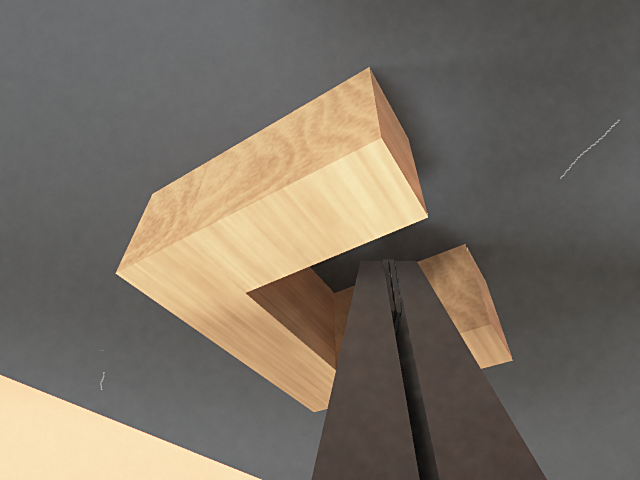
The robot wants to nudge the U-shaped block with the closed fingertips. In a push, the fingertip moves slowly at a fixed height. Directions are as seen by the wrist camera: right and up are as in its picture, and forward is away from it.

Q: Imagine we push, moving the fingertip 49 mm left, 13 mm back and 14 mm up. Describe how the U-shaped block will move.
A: It slides, and turns counterclockwise by about 30° (seen from above).

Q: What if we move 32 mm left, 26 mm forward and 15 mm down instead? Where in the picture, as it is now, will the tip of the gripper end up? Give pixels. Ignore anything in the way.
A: (265, 317)

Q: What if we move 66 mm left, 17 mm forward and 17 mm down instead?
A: (142, 331)

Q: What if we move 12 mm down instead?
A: (385, 324)

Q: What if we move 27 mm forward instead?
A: (371, 269)
